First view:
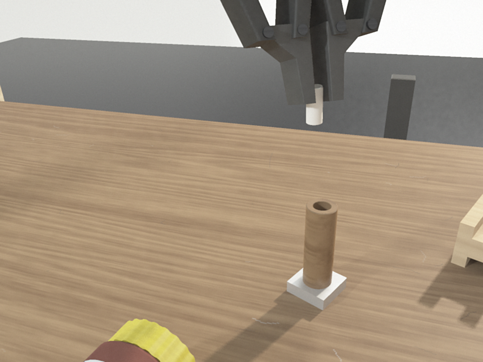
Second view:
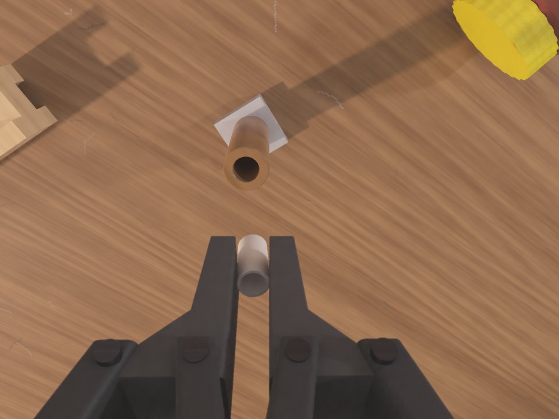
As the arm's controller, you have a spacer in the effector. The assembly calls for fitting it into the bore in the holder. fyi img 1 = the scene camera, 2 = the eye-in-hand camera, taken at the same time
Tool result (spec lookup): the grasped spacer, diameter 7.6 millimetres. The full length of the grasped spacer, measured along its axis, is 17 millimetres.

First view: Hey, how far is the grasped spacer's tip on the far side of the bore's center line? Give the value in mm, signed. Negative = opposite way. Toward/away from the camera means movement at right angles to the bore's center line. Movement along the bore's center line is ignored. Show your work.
The first view: tip at (314, 122), bore at (321, 205)
The second view: tip at (252, 247), bore at (246, 169)
Let g be the gap along the axis, d the offset away from the first view's camera, and s the offset to the right in the first view
s ≈ -6.1 mm
In the first view it looks 38.9 mm out along the axis: 0.86 g + 0.5 d + 0.01 s = 38.9
In the second view it looks 19.8 mm out along the axis: 0.34 g + 0.89 d - 0.29 s = 19.8
Solving: g = 43.1 mm, d = 3.8 mm
Answer: 3.8

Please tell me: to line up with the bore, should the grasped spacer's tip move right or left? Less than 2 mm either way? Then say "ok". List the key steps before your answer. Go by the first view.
Tip at (314, 122), bore at (321, 205)
Gap along the axis ≈ 42.6 mm
Pushed straight in, it lands at (310, 200)
Its miss has a component of 12.2 px left
Scale that way ≈ 2.0 px/mm
Offset = 12.2 / 2.0 = 6.1 mm
Answer: Right

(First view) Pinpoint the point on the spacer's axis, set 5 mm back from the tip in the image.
(314, 111)

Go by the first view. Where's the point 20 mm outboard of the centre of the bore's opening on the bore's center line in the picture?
(324, 170)

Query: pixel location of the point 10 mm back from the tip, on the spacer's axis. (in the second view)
(253, 267)

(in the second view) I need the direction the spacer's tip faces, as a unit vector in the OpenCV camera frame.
[-0.06, -0.41, 0.91]

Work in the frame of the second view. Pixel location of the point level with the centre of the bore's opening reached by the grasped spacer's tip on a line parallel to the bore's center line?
(256, 187)
